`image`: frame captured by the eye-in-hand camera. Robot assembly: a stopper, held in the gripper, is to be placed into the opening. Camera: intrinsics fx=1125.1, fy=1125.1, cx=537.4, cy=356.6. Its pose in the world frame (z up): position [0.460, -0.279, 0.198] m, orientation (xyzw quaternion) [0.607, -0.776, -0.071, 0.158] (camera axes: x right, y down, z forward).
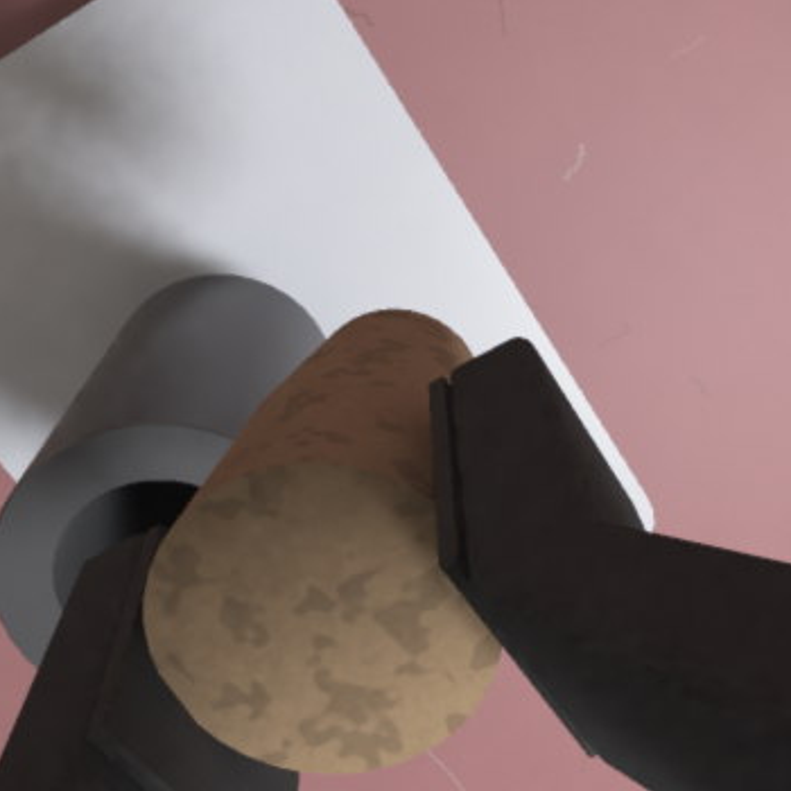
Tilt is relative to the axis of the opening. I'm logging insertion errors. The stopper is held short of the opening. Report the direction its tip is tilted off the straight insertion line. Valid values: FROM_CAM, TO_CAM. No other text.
TO_CAM

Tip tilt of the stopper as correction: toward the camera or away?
As correction, the tip should be tilted 3° away from the camera.

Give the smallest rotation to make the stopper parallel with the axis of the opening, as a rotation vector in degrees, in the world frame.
[9, -1, 0]

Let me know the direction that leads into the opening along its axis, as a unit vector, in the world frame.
[0.00, 0.00, -1.00]

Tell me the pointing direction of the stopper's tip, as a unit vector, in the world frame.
[-0.01, -0.15, -0.99]

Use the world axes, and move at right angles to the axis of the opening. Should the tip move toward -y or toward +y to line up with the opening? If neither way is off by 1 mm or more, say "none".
+y

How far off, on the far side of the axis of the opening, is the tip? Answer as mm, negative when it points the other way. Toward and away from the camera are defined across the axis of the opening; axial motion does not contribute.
-27

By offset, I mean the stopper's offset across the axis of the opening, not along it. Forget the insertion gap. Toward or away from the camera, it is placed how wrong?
Too much toward the camera

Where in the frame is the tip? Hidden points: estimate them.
(397, 390)

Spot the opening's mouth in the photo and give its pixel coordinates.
(162, 575)

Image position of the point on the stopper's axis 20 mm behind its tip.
(373, 468)

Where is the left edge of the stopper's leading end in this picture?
(312, 374)

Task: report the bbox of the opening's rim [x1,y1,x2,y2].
[52, 479, 269, 666]

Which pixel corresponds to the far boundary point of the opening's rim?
(152, 665)

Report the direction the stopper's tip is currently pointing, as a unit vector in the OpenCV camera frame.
[-0.01, -0.33, 0.95]

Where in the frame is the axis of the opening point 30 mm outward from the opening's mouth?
(110, 739)

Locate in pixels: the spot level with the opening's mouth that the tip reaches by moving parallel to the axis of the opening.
(395, 377)

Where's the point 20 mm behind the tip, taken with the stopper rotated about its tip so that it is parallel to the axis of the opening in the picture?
(406, 462)
